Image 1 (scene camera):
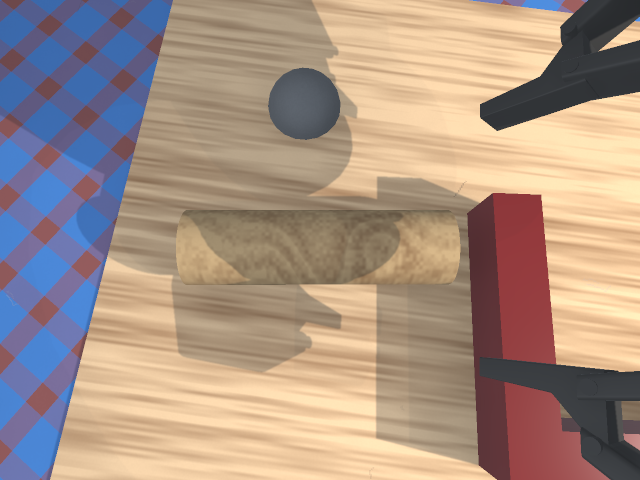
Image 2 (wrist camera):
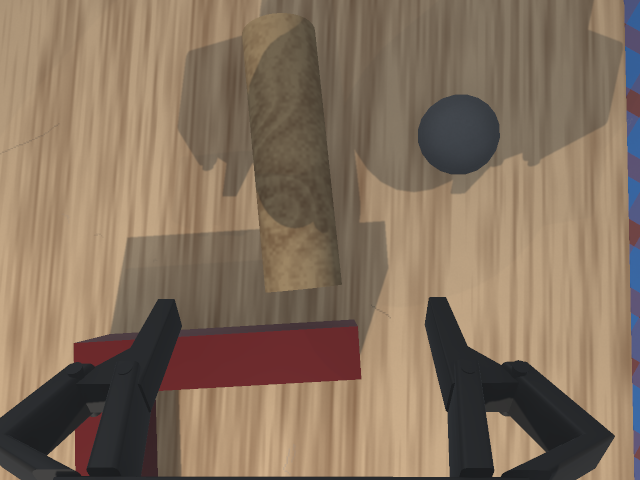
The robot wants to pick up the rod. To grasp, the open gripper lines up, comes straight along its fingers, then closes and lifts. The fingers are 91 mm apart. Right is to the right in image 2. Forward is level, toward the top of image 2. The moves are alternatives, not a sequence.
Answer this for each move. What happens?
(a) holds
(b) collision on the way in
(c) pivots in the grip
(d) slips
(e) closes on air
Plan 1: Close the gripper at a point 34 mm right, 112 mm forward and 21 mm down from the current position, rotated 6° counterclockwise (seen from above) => b
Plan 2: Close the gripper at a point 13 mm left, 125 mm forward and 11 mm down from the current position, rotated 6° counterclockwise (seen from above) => d
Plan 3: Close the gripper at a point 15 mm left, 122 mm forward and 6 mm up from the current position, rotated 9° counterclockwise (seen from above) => e
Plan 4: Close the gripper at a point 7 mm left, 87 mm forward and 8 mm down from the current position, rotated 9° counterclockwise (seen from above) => d
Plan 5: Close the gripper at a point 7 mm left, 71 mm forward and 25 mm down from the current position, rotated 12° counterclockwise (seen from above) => a
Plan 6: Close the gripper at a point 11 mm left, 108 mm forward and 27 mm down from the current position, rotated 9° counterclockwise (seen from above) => a
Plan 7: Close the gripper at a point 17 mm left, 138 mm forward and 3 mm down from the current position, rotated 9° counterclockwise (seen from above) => e
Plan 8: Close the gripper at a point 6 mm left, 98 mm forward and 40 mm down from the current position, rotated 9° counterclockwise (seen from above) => b
